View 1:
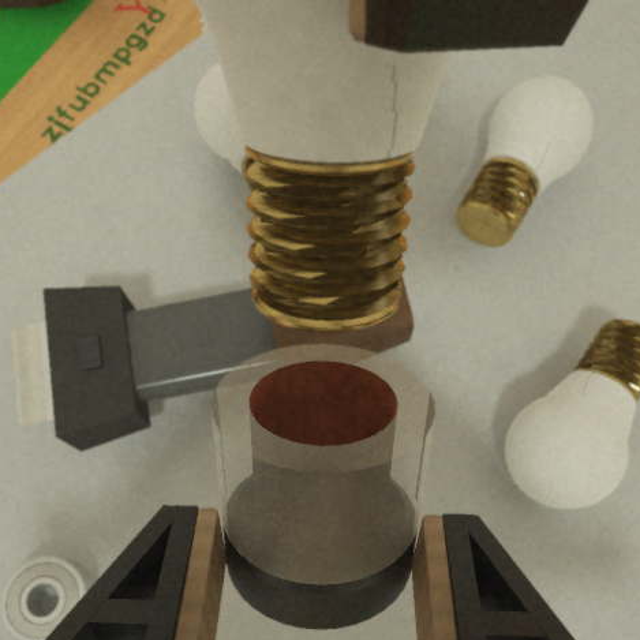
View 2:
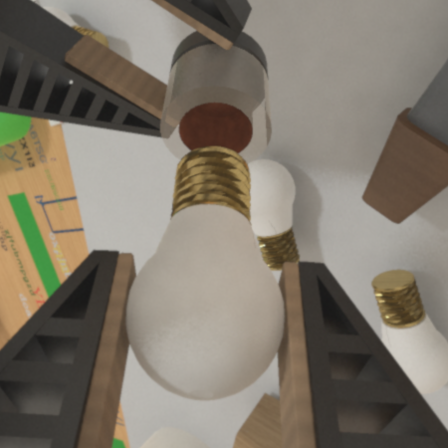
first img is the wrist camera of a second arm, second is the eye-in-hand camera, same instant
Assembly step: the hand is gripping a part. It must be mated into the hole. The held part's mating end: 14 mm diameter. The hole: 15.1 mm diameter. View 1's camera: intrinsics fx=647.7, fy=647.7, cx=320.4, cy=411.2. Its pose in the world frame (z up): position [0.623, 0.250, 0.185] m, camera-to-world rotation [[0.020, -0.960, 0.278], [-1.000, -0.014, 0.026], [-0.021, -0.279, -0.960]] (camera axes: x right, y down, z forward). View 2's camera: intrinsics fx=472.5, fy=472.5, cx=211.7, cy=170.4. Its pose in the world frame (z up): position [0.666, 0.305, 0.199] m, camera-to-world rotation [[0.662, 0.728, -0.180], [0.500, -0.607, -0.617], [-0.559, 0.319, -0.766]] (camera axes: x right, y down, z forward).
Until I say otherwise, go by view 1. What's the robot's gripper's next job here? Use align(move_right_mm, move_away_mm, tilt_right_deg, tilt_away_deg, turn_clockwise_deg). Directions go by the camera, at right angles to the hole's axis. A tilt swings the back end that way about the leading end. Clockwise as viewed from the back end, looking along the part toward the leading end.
align(0.0, 0.0, 0, 0, 0)
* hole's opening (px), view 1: (323, 399)
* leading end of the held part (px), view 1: (326, 299)
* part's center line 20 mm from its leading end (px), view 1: (332, 52)
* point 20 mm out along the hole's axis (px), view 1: (328, 203)
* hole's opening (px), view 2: (215, 132)
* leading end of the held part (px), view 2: (213, 171)
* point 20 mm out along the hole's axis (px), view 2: (211, 207)
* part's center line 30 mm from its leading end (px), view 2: (204, 322)
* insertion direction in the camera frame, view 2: [0.04, -0.71, 0.70]
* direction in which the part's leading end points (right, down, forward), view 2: [0.04, -0.71, 0.70]
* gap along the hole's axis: 11 mm
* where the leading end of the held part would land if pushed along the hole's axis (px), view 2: (215, 132)
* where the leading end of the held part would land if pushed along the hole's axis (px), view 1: (323, 399)
